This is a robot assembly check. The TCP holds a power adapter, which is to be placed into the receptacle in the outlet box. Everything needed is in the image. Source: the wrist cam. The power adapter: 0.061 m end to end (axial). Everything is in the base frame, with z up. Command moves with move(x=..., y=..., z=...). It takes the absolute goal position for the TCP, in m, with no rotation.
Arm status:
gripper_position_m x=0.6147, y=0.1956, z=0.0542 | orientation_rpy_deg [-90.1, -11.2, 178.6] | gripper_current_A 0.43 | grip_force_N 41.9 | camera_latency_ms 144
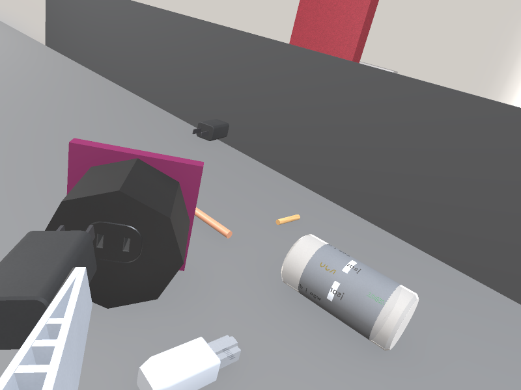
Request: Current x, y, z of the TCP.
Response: x=0.6147, y=0.1956, z=0.0542
